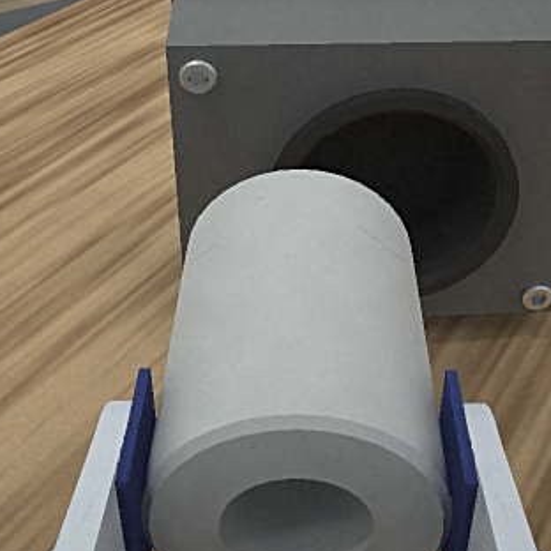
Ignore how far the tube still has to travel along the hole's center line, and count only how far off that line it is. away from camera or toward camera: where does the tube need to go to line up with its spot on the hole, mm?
away from camera, 11 mm
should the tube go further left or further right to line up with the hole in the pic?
further right
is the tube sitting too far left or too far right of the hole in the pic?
too far left
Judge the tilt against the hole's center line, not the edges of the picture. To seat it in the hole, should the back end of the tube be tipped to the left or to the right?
right
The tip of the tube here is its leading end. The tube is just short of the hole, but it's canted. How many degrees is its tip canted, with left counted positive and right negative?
-3°
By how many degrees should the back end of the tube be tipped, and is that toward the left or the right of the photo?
3°, toward the right.
